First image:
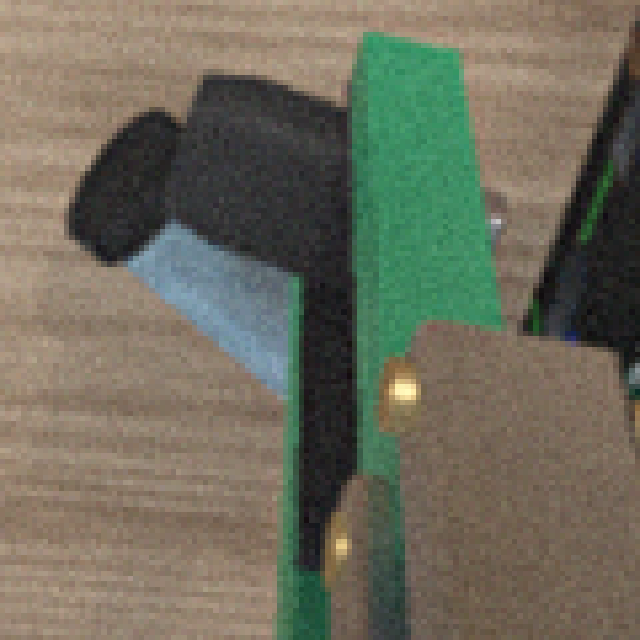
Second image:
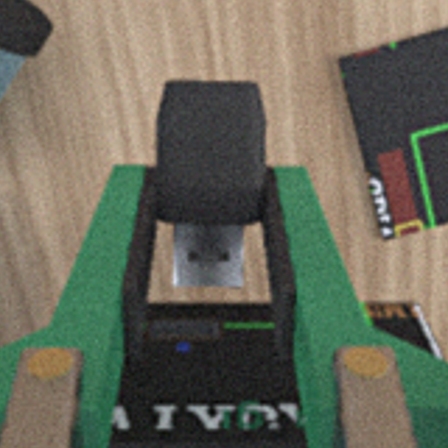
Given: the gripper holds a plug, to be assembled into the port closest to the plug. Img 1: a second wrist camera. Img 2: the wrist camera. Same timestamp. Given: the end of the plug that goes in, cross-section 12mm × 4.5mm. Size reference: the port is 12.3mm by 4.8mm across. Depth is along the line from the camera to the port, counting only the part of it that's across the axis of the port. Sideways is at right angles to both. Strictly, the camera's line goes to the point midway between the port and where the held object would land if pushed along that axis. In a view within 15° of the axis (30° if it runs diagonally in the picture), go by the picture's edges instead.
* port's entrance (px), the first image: (565, 300)
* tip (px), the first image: (489, 252)
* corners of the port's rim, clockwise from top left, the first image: (578, 240), (585, 275), (551, 360), (546, 324)
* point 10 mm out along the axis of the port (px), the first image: (477, 282)
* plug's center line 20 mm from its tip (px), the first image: (315, 188)
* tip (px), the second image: (208, 282)
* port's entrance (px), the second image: (184, 329)
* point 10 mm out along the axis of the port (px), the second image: (183, 282)
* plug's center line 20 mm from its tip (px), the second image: (210, 172)
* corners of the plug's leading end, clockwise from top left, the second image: (174, 277), (241, 278), (242, 288), (173, 287)
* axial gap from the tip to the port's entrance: 9.8 mm
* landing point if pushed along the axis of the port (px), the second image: (208, 329)
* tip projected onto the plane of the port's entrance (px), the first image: (576, 269)

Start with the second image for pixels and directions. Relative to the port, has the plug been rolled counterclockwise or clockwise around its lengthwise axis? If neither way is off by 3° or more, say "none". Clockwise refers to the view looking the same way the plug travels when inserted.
none

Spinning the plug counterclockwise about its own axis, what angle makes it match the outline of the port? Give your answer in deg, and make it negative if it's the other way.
0

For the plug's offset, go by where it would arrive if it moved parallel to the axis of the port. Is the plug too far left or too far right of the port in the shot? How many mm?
Right, 4.2 mm

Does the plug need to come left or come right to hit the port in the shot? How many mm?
Left, 4.2 mm

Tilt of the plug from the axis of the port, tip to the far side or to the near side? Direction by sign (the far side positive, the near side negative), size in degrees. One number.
-10

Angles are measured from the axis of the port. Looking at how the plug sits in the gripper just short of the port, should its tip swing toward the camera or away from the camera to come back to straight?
Its tip should swing 10° away from the camera.

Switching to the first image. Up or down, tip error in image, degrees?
Down 8°
